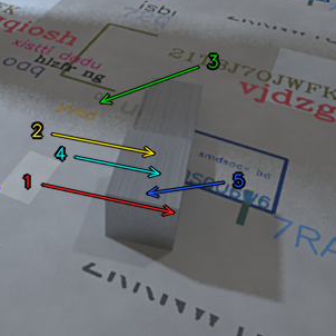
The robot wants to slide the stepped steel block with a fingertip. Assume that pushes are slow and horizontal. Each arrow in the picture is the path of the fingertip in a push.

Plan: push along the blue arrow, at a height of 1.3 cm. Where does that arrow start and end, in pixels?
From (223, 182) to (148, 193)

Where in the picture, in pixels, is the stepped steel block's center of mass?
(156, 161)

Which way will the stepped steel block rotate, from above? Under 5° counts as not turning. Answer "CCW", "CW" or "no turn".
CW
